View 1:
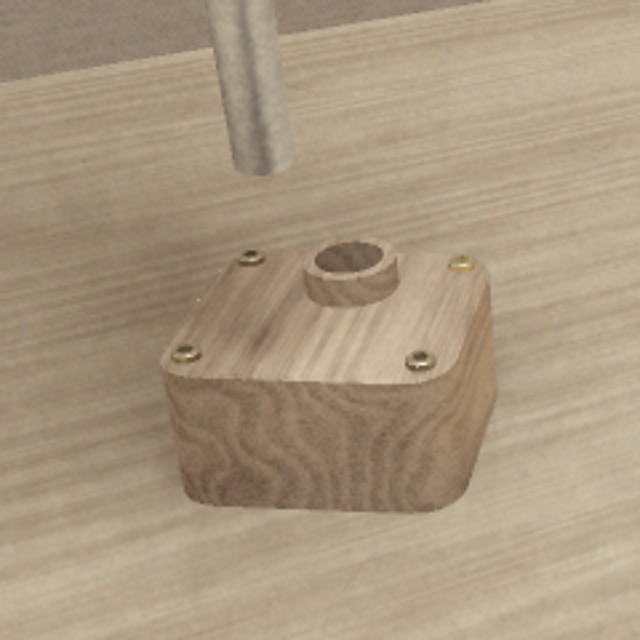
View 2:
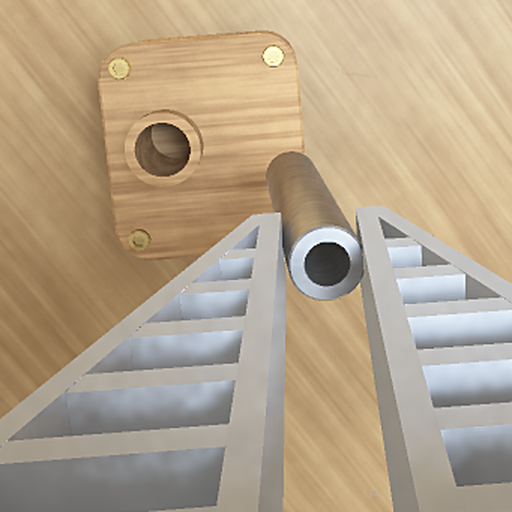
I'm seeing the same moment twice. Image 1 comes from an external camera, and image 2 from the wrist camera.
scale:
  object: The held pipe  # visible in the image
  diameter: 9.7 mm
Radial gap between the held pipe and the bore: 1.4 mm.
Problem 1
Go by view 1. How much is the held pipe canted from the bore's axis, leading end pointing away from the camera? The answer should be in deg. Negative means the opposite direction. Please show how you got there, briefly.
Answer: Leading end at (265,161)
20 mm back along its center line: (245,44)
If it were straight, that would be at (248,40)
The difference has a component of 2.7 px towards the camera
At about 2.17 px/mm, that's 2.7 / 2.17 = 1.2 mm
Its back end leans asin(1.2 / 20) = 3° that way, so its leading end points away from the camera
Answer: 3

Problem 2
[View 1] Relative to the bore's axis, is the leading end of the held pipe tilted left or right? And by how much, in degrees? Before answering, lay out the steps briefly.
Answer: Leading end at (265,161)
20 mm back along its center line: (245,44)
If it were straight, that would be at (248,40)
The difference has a component of 2.5 px left
At about 6.81 px/mm, that's 2.5 / 6.81 = 0.4 mm
Its back end leans asin(0.4 / 20) = 1° that way, so its leading end points right
Answer: Right, 1°

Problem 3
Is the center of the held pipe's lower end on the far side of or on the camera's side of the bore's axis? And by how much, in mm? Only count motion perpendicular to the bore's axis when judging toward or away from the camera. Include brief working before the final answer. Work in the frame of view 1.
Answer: View 1: leading end at (265,161), bore at (349,257)
View 2: leading end at (291,176), bore at (162,149)
Let g be the gap along the axis, d the offset away from view 1's camera, and s the offset to the right in view 1
s ≈ -11.7 mm
In view 1 it looks 16.6 mm out along the axis: 0.89 g + 0.45 d + 0.01 s = 16.6
In view 2 it looks -11.5 mm out along the axis: 0.21 g + 0.88 d - 0.42 s = -11.5
Solving: g = 32.1 mm, d = -26.3 mm
Answer: Camera's side, 26.3 mm
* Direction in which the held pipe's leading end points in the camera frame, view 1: [0.01, 0.86, 0.51]
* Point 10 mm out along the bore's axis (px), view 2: (156,157)
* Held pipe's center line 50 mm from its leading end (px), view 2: (319,244)
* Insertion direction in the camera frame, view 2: [-0.07, -0.14, 0.99]
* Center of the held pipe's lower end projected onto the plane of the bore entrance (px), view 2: (289,149)
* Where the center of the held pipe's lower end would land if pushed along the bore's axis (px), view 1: (290,336)
